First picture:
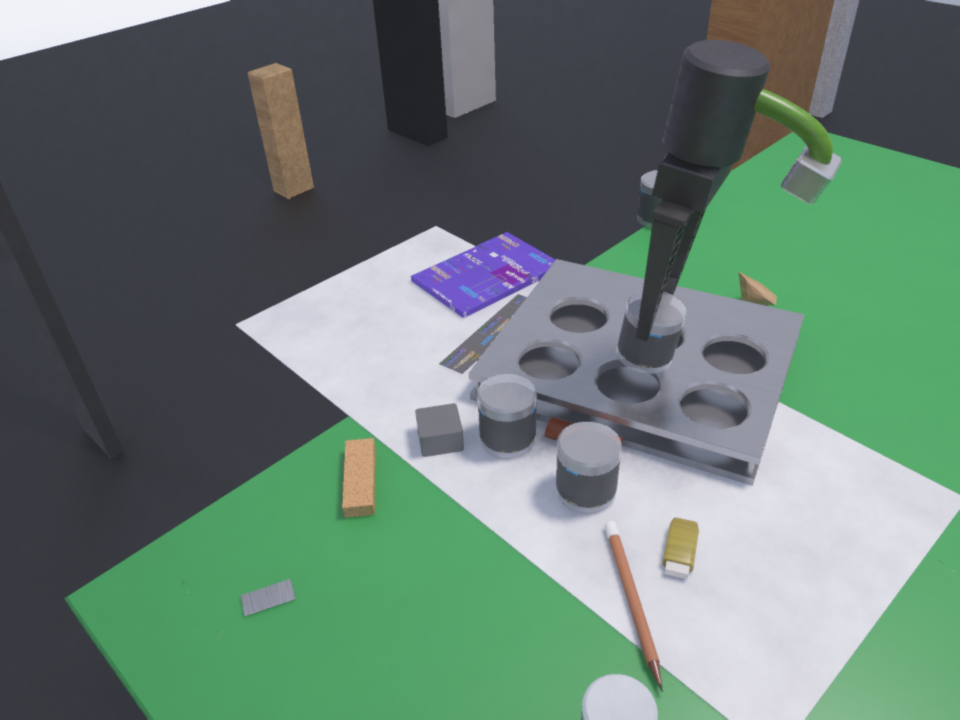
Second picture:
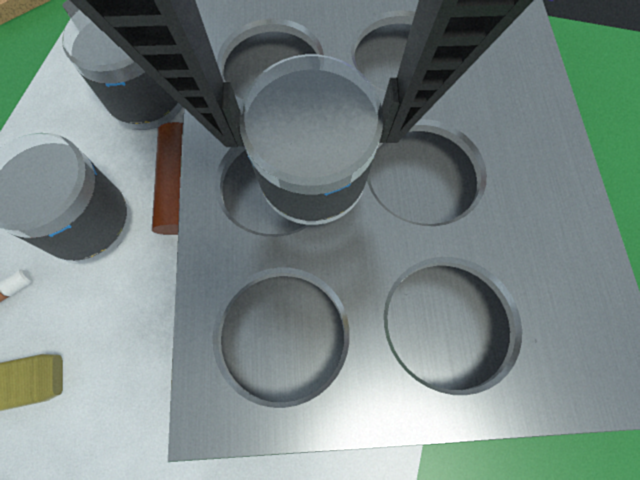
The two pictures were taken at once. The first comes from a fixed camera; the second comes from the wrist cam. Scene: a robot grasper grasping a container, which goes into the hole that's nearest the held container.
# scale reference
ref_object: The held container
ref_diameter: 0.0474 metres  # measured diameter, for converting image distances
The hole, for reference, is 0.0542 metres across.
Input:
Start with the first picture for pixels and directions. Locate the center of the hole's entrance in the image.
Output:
x=628, y=380

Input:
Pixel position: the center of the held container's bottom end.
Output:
x=643, y=356

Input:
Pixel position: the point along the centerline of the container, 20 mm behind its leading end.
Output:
x=648, y=338

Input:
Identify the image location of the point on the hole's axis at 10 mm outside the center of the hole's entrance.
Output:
x=629, y=371

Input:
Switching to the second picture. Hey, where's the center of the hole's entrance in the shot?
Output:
x=275, y=180

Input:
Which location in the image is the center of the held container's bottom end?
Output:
x=312, y=174

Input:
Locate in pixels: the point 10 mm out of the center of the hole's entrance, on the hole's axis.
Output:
x=273, y=170

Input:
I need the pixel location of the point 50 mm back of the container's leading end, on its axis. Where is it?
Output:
x=311, y=120

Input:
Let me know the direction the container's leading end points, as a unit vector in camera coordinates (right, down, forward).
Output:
[0.01, 0.24, 0.97]

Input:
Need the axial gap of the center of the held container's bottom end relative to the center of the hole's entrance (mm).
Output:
15.3 mm

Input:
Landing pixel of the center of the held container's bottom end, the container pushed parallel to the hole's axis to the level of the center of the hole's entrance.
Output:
x=313, y=189

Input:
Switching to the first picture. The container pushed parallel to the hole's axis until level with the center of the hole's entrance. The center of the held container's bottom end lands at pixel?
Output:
x=641, y=369

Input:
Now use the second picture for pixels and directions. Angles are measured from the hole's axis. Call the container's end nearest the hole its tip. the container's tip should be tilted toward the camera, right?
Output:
yes

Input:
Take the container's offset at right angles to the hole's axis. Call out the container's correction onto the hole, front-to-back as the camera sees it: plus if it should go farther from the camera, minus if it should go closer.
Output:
+7.3 mm
